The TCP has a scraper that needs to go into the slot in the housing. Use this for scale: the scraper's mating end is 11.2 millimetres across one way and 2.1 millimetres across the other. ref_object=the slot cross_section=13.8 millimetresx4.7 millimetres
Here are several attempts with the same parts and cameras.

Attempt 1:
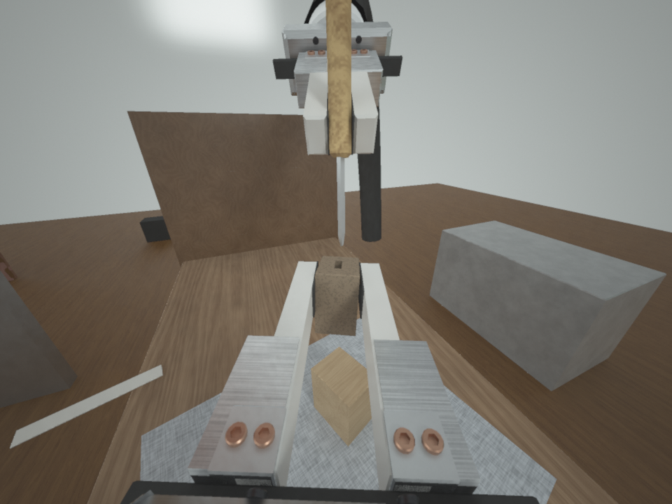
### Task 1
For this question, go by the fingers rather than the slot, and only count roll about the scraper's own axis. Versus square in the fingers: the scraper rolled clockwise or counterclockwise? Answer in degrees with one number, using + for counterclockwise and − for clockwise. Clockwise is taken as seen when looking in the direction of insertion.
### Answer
-14

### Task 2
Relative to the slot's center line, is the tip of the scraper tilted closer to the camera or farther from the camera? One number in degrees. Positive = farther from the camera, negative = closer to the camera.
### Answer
0
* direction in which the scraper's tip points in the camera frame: [0.02, 0.95, 0.31]

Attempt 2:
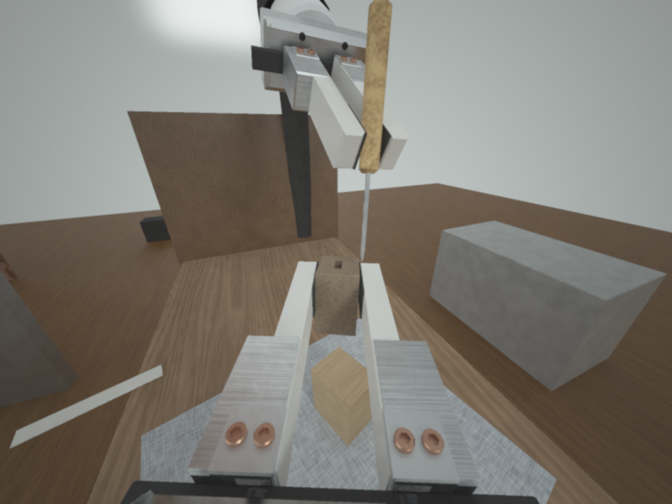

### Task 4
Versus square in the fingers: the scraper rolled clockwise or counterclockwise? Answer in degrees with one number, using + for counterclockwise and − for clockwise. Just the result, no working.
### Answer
-25

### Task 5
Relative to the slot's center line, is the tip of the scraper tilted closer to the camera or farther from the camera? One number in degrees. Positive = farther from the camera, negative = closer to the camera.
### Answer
-2
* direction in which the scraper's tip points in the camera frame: [-0.04, 0.96, 0.28]

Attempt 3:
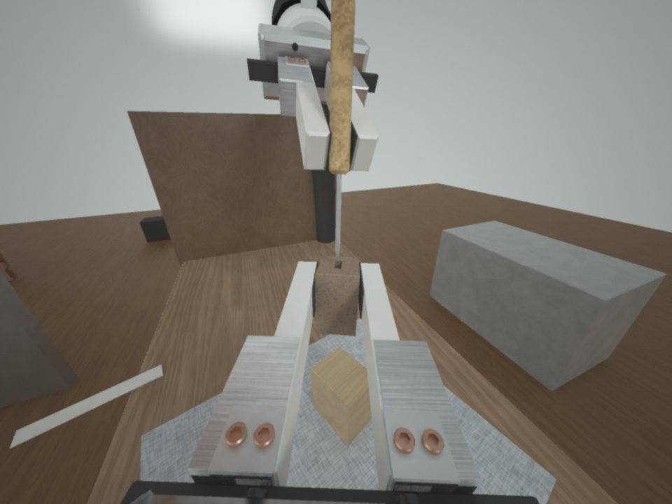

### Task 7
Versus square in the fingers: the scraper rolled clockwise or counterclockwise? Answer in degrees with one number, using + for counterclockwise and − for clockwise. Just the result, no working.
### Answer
-17

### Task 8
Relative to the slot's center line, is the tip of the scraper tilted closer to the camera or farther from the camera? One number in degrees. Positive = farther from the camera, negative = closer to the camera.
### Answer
0
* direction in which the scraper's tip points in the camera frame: [-0.02, 0.95, 0.31]

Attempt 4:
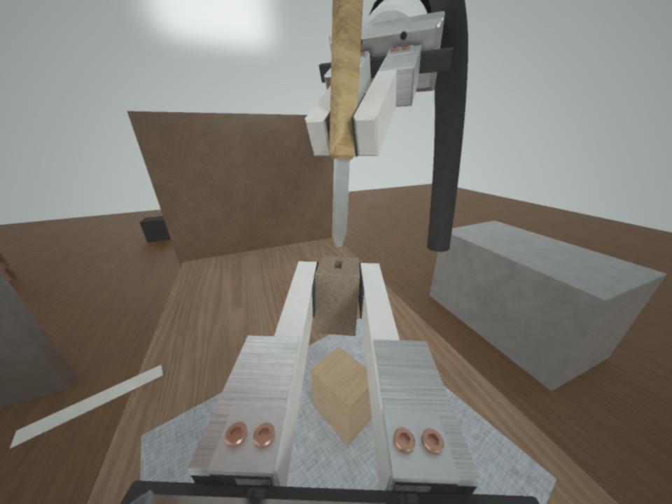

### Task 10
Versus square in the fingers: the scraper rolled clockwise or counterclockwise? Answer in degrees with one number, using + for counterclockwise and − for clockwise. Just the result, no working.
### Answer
-25

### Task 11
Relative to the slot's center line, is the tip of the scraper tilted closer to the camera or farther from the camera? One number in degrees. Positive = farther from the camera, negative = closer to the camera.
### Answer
0
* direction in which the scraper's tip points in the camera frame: [-0.03, 0.95, 0.32]
